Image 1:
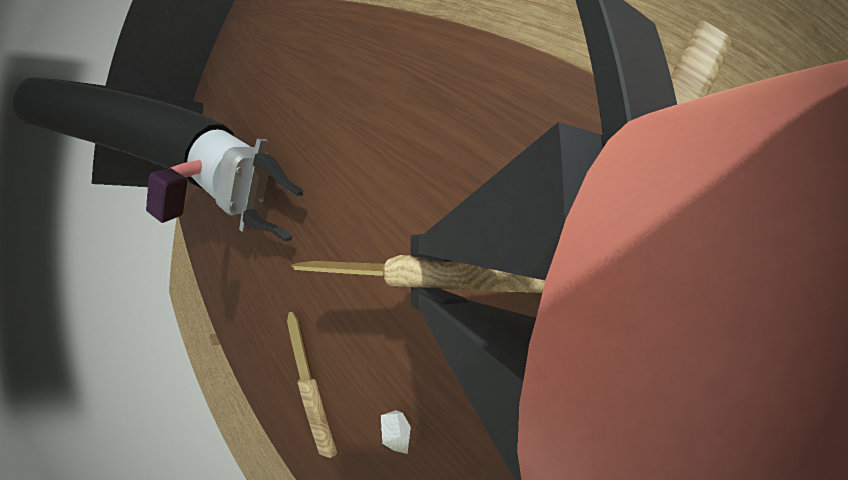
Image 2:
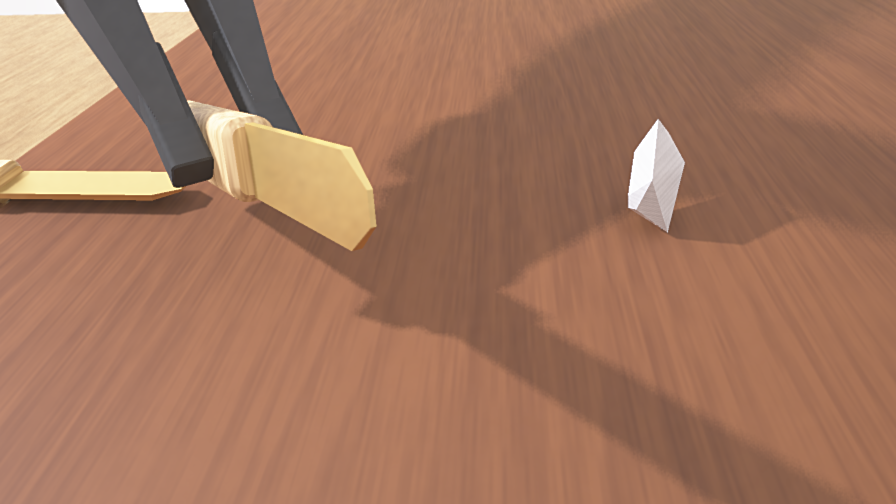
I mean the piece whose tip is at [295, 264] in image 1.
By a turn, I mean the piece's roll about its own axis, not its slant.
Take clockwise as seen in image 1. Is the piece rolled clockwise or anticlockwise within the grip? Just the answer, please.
Anticlockwise
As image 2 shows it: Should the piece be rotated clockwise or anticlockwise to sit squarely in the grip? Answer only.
Anticlockwise
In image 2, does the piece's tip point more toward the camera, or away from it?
Toward
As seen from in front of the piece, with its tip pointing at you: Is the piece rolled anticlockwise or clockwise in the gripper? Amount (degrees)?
Clockwise, 7°
